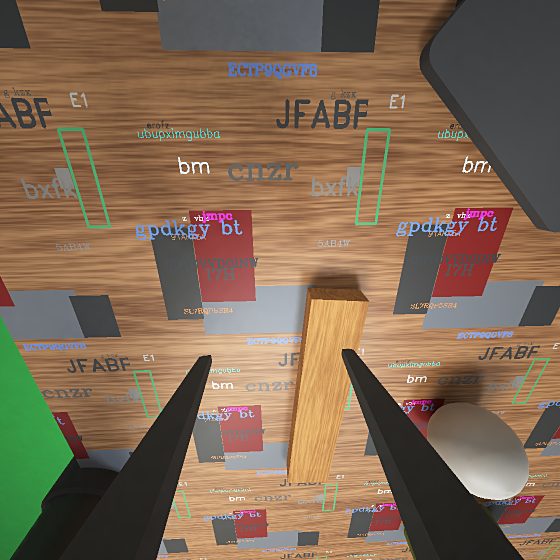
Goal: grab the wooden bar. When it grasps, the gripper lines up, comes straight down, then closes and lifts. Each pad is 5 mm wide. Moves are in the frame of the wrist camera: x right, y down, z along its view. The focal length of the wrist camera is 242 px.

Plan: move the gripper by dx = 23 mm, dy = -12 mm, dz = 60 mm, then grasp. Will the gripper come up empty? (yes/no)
yes

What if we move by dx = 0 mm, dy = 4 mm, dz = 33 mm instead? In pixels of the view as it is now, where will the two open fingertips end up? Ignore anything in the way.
(226, 347) and (328, 342)

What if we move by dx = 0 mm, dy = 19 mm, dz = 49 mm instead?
(231, 363) and (324, 358)
